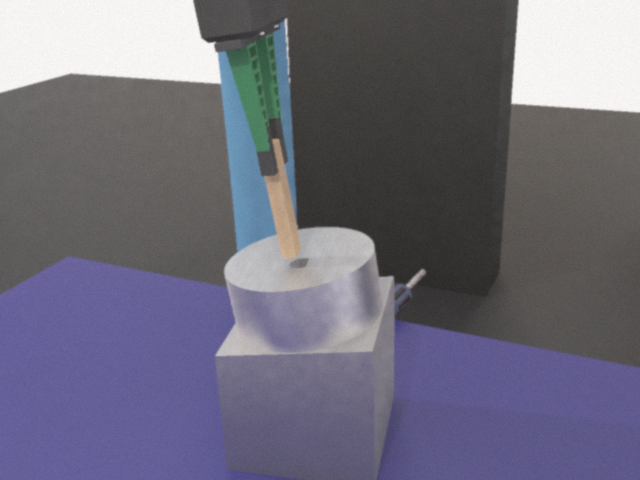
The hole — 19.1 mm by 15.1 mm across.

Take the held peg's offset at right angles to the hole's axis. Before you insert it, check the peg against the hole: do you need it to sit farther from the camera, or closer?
Closer

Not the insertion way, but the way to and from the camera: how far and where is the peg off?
4.5 mm too far from the camera

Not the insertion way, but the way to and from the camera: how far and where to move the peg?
4.5 mm closer to the camera

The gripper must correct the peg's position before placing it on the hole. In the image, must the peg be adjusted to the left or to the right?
To the right

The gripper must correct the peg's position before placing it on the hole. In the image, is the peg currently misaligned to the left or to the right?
To the left

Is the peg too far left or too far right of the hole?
left
